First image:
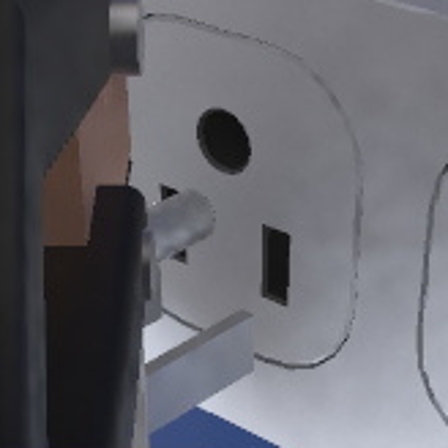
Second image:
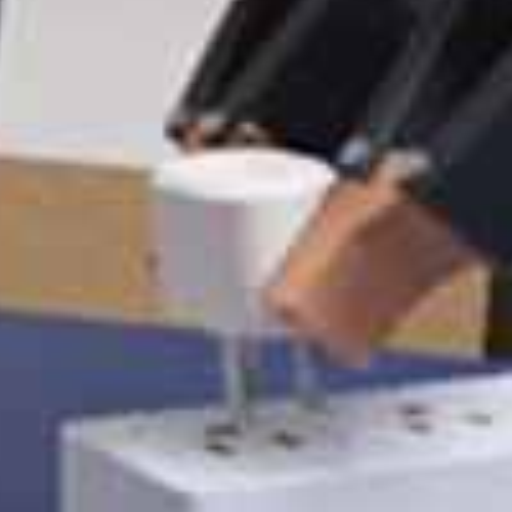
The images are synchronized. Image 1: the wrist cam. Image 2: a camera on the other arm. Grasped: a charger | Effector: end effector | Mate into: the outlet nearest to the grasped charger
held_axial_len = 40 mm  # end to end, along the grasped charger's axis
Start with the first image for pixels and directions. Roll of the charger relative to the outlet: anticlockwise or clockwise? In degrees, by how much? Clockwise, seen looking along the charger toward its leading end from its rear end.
0°

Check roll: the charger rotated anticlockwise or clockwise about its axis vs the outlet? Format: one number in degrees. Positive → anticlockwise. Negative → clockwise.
0

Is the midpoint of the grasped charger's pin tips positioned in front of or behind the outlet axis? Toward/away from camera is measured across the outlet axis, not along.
Behind

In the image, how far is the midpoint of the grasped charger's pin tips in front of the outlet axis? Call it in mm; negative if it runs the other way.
-2

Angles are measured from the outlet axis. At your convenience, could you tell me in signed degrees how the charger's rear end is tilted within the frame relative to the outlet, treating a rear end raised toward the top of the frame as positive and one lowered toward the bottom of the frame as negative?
+3°

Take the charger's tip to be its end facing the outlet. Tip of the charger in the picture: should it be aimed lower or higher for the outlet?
higher

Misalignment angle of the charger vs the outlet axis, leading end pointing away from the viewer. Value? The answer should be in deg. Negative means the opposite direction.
-6

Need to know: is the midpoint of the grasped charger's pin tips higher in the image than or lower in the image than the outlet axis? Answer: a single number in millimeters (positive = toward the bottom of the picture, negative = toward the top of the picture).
4

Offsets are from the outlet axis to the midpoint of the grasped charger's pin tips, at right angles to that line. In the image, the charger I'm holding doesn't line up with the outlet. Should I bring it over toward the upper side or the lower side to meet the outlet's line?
upper

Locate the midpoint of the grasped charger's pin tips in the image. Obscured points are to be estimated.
(202, 266)

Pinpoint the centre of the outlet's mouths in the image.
(223, 197)

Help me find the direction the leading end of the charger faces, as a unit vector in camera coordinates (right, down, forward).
[0.70, -0.41, 0.59]

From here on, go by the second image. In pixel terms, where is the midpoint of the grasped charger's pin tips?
(261, 412)

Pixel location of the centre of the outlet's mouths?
(238, 438)

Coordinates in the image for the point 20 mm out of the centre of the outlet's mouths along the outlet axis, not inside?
(239, 318)

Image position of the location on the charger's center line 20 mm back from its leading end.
(251, 291)

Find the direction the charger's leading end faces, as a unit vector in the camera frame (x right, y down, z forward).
[0.08, 0.96, 0.28]

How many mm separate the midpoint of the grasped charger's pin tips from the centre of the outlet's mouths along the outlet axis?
5 mm

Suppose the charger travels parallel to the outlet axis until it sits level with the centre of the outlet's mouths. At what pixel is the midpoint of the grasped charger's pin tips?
(260, 443)

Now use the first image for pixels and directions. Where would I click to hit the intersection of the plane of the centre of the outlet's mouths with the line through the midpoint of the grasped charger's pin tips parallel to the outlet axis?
(236, 244)

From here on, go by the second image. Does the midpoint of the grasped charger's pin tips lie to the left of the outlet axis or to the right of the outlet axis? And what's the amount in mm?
4 mm right

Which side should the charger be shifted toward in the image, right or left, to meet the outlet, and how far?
Left, 4 mm
